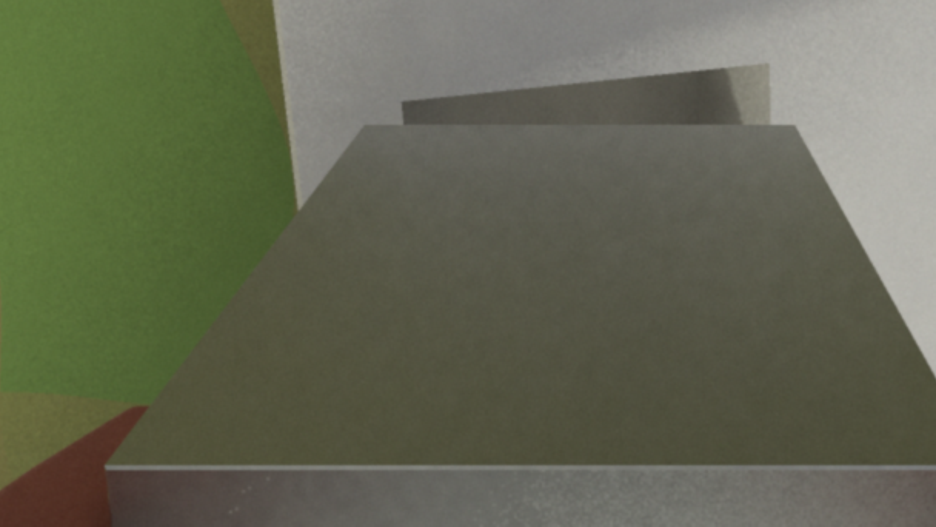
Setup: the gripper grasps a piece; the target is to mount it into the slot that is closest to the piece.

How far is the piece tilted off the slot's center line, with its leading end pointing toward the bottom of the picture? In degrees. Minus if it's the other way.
0
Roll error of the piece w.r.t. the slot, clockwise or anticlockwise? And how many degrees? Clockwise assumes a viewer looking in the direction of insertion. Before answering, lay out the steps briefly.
Across its leading end, its midline runs from [369, 215] to [791, 215]
Matched to the slot, that would run from [370, 225] to [791, 205]
So it's rolled about 3° clockwise
Answer: clockwise, 3°
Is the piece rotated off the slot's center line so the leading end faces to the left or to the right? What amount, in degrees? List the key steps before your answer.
Leading end at [580, 215]
50 mm back along its center line: [565, 399]
If it were straight, that would be at [681, 392]
The difference has a component of 113.5 px to the left
At about 10.13 px/mm, that's 113.5 / 10.13 = 11.2 mm
Its back end leans asin(11.2 / 50) = 13° that way, so its leading end points to the right
Answer: right, 13°
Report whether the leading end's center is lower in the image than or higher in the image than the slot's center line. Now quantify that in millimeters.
higher, 2.6 mm
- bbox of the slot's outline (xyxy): [401, 63, 772, 271]
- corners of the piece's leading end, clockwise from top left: [364, 124], [794, 124], [788, 303], [373, 303]
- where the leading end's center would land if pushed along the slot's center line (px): [545, 154]
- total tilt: 13°
